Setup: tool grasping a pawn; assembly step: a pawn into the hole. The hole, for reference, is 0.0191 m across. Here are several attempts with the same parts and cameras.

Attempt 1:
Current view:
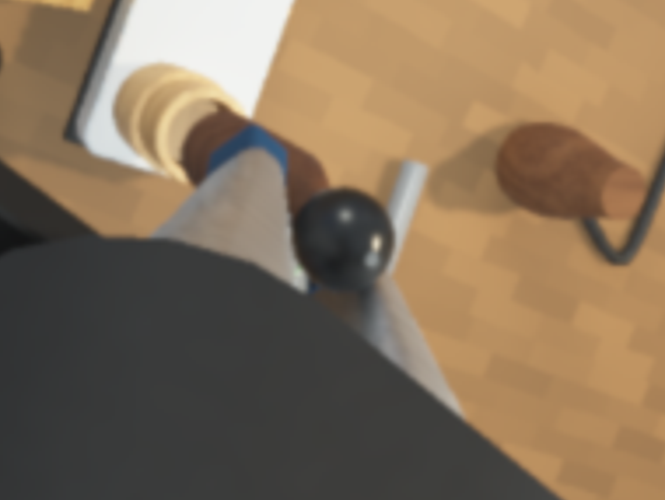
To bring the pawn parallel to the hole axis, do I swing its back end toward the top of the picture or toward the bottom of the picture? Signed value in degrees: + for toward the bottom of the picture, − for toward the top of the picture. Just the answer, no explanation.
-5
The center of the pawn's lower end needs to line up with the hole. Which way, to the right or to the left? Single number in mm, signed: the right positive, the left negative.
1.9
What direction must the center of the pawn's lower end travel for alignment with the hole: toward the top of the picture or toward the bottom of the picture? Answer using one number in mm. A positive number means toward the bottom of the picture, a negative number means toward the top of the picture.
0.2
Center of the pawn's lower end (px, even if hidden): (219, 151)
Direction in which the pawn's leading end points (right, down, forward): [-0.47, -0.19, 0.86]

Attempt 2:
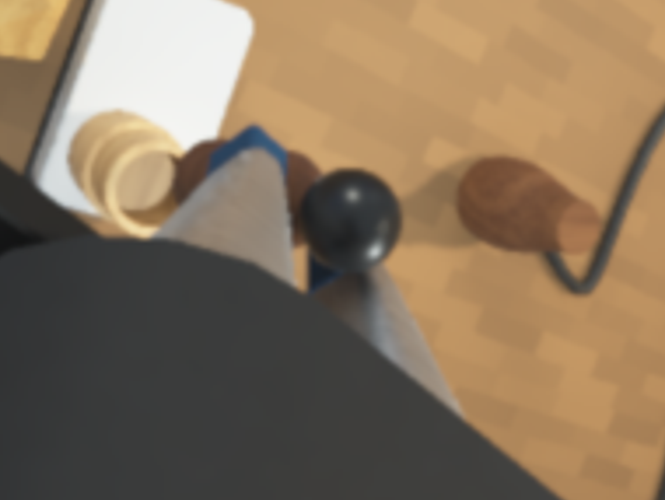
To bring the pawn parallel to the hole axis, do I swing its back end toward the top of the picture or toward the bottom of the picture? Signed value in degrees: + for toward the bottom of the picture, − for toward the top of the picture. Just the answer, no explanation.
4
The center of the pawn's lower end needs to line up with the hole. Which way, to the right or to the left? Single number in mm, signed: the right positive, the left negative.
-6.5
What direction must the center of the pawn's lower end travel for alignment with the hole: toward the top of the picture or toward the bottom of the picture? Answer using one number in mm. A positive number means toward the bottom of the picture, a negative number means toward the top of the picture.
6.4
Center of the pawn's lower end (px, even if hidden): (211, 180)
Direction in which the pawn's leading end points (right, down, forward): [-0.53, -0.01, 0.85]

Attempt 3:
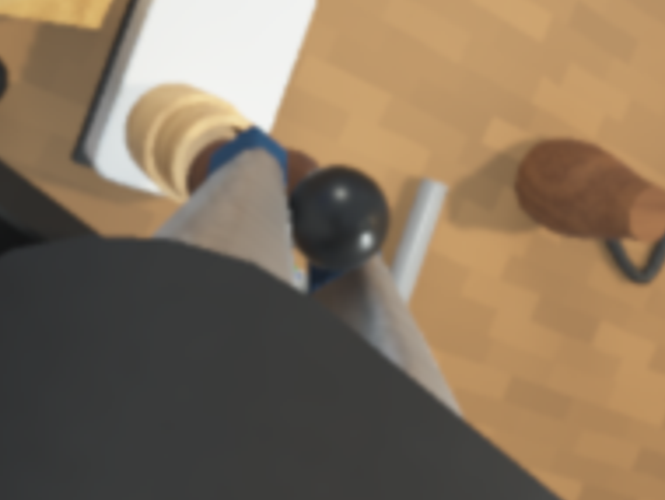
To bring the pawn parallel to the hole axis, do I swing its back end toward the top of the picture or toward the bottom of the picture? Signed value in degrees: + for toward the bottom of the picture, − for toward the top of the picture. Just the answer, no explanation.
7
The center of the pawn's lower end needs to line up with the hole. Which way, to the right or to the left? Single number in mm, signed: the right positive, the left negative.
1.5
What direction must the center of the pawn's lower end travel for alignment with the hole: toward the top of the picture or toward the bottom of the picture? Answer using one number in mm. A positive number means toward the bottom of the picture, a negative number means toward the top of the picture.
-2.0
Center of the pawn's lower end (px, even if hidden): (226, 180)
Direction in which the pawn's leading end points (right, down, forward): [-0.43, 0.01, 0.90]

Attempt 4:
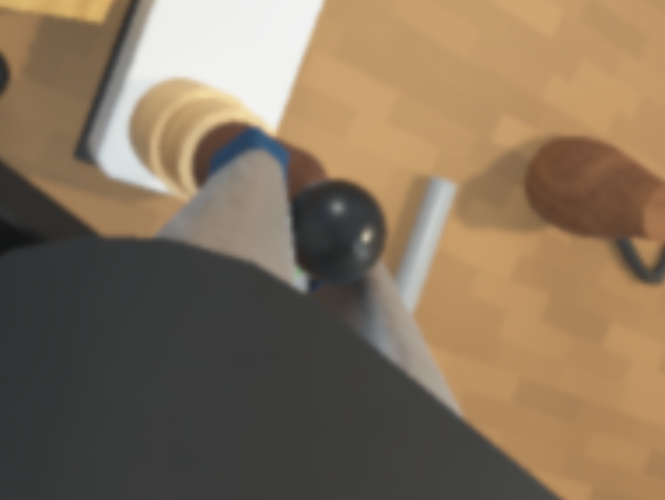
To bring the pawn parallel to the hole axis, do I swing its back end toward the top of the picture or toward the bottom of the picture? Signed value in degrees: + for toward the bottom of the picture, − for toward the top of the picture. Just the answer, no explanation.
0
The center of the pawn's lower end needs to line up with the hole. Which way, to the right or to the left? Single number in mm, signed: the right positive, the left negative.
0.1
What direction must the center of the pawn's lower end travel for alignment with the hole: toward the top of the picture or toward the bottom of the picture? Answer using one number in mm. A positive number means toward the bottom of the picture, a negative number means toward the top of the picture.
-0.1
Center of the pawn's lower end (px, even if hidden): (231, 162)
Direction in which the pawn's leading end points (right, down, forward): [-0.39, -0.11, 0.91]

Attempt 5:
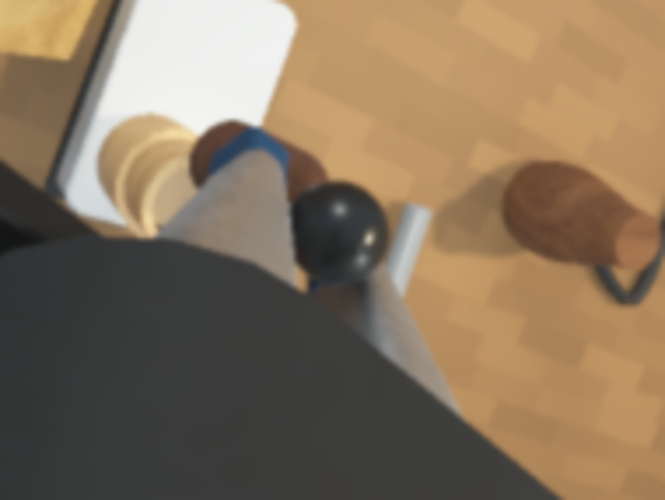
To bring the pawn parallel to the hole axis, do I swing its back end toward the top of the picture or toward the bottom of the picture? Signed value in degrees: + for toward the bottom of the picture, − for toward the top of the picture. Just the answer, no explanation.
-1
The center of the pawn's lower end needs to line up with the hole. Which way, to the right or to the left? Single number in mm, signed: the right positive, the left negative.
-7.3
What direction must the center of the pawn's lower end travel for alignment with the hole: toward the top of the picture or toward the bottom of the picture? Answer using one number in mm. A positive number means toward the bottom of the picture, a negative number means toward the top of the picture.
10.2
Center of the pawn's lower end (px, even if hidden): (228, 160)
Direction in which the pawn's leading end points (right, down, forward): [-0.41, -0.13, 0.90]

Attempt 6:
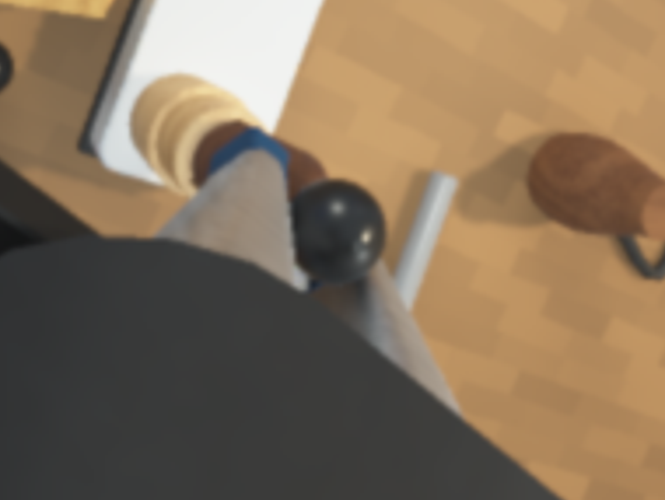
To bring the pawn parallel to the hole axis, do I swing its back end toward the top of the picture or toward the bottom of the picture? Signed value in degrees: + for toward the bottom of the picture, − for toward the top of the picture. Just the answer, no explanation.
1
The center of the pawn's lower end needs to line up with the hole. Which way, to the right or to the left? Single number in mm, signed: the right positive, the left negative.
-0.1
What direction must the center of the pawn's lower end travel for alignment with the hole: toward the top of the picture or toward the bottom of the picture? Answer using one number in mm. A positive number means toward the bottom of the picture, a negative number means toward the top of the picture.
0.1
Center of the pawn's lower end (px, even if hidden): (231, 162)
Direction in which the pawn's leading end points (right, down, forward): [-0.39, -0.11, 0.91]

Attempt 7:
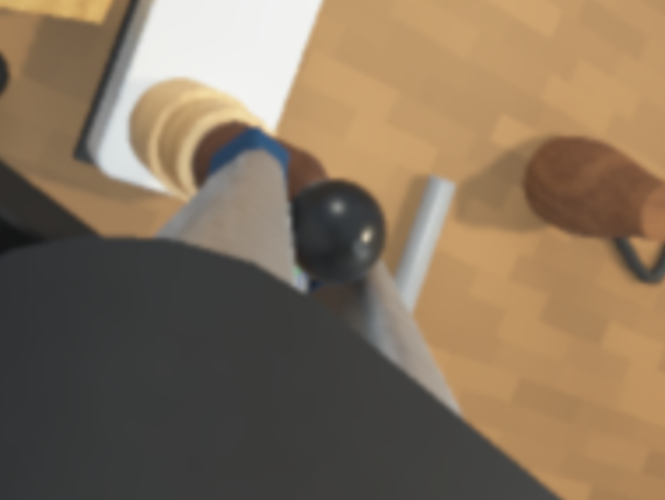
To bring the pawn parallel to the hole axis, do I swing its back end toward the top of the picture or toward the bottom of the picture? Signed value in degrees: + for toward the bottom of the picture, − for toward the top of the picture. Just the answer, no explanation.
0
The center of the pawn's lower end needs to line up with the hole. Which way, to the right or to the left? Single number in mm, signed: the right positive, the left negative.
0.0
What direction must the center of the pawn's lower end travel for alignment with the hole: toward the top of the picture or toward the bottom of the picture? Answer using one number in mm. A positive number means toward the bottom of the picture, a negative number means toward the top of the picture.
0.0
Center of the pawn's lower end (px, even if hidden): (231, 162)
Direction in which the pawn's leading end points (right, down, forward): [-0.39, -0.11, 0.91]

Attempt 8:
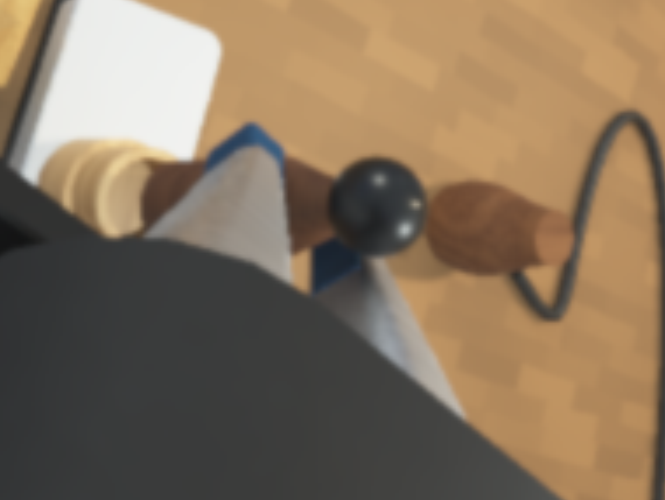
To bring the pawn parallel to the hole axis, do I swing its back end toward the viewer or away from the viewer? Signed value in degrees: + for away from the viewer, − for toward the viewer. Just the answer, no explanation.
-17
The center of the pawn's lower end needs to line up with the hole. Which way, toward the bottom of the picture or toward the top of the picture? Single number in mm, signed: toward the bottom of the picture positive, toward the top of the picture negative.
-0.1
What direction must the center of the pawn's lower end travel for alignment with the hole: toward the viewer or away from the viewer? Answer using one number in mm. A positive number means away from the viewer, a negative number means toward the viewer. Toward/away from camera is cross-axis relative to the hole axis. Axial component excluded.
0.0
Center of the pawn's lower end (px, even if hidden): (173, 205)
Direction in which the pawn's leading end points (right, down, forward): [-0.76, 0.10, 0.64]
